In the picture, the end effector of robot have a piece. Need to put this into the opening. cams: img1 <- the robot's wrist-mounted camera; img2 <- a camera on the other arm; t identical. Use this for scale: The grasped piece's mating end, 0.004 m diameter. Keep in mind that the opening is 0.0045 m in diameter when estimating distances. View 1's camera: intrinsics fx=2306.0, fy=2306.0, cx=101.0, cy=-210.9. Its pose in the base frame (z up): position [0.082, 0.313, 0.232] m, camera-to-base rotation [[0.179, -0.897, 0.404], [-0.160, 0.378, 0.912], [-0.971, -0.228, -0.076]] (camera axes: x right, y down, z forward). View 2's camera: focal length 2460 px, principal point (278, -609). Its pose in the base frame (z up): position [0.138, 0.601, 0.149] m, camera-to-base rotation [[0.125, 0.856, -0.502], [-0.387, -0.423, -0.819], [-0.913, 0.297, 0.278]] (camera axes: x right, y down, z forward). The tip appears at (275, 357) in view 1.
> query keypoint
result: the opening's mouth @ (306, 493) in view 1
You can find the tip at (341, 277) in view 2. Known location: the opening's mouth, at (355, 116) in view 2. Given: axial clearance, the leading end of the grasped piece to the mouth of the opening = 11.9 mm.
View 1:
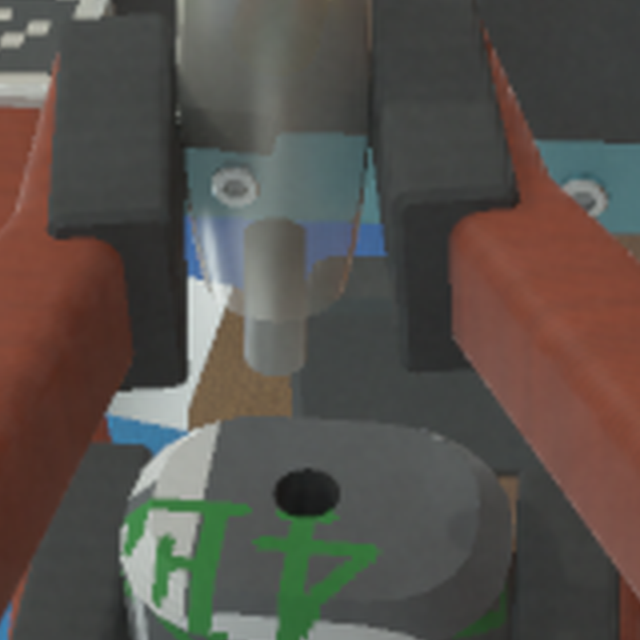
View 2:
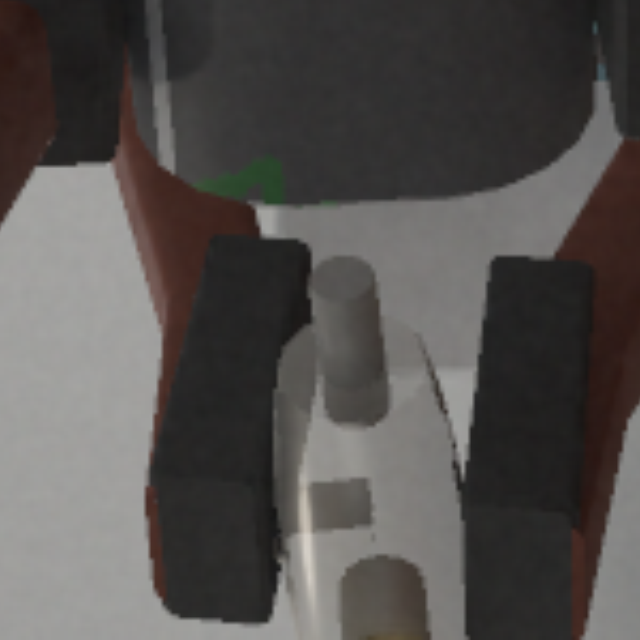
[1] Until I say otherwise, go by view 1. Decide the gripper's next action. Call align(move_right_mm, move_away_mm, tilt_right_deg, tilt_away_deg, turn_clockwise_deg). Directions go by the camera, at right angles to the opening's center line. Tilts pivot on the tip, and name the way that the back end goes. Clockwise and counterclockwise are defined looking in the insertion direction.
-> align(1.3, 0.0, -4, -2, 0)
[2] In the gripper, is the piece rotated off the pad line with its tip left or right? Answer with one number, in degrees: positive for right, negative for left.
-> -4
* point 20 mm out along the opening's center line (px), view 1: (288, 256)
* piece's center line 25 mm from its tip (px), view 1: (274, 23)
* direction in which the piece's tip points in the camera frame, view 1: [0.04, 0.90, 0.43]
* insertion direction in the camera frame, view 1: [0.10, 0.88, 0.46]
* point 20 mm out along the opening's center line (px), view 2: (369, 384)
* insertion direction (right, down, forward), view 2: [-0.06, -0.91, -0.40]
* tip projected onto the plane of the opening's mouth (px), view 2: (332, 115)
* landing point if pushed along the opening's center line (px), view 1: (287, 494)
